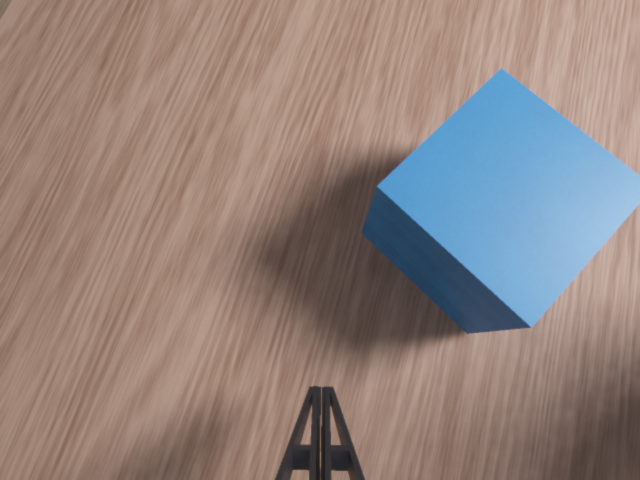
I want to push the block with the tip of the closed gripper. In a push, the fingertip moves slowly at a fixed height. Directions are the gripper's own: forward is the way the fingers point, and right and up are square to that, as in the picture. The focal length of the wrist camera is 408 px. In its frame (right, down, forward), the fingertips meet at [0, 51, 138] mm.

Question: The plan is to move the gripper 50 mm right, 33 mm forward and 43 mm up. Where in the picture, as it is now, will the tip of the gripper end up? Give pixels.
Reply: [458, 239]

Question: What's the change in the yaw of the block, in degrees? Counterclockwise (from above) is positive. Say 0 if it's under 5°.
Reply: 0

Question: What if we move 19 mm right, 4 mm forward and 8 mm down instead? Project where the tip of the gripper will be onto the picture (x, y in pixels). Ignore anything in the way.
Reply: [374, 402]

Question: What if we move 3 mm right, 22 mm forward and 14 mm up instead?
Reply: [331, 321]

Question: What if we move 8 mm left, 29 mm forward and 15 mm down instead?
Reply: [302, 367]

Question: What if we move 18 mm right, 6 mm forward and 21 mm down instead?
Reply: [369, 425]

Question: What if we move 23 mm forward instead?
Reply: [321, 348]

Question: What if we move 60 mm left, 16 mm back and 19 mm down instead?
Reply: [134, 469]
